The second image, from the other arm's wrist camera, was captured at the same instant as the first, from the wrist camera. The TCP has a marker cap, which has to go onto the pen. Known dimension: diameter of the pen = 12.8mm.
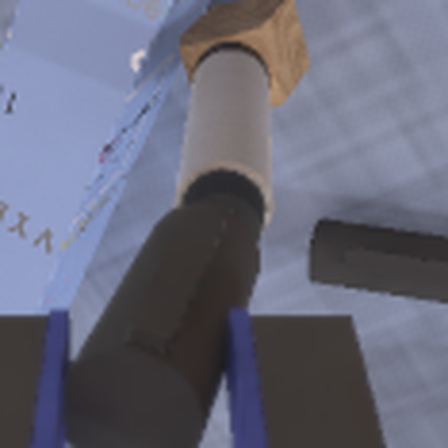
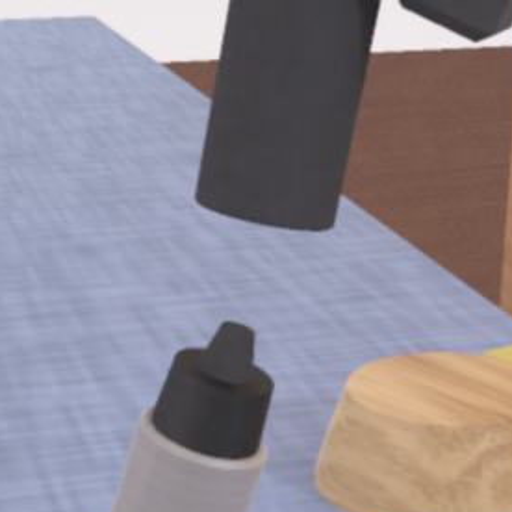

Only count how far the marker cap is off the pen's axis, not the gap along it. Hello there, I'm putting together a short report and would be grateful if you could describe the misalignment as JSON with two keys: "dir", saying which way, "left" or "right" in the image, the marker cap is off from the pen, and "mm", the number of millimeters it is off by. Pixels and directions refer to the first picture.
{"dir": "left", "mm": 2.3}
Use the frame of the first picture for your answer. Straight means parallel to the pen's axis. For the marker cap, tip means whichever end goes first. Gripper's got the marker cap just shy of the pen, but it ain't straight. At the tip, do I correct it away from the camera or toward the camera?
Toward
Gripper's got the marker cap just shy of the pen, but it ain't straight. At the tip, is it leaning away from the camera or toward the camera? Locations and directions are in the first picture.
Away
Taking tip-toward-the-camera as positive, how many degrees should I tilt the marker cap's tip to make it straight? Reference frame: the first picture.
4 degrees
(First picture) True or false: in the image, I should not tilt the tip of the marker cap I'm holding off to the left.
False
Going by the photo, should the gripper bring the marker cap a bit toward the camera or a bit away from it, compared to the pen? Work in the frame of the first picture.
A bit away from the camera, 3.9 mm.
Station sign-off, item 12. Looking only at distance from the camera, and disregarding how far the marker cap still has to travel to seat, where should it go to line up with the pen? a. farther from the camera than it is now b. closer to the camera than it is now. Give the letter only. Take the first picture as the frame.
a
